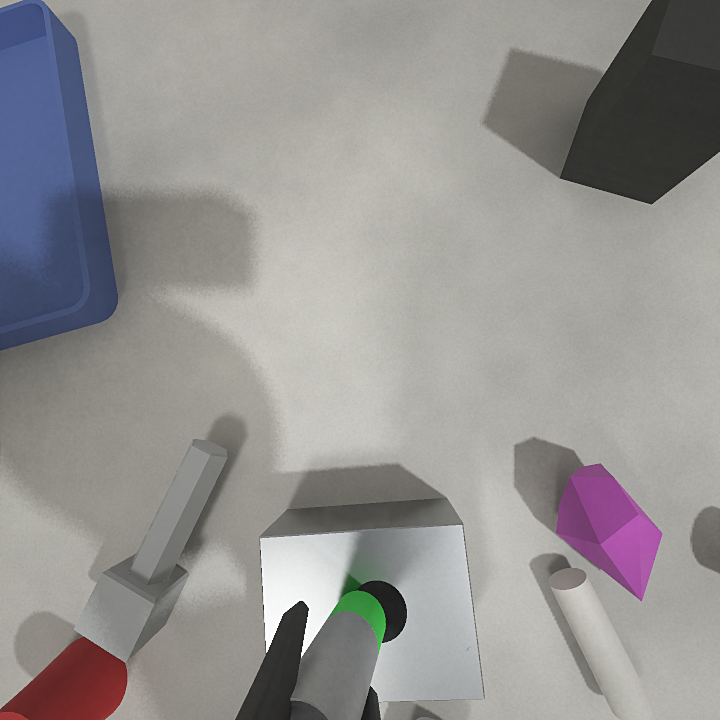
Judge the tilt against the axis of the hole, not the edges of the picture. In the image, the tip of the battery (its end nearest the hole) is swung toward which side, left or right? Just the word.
right
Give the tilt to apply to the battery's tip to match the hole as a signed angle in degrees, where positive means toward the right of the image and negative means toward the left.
-7°
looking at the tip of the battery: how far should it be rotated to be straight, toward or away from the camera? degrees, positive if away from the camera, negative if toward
-7°
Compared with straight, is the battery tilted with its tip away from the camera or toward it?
It's tilted with its tip away from the camera.
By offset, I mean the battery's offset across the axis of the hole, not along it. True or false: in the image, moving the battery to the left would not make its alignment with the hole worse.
False
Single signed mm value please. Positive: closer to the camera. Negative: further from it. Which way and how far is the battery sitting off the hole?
-2
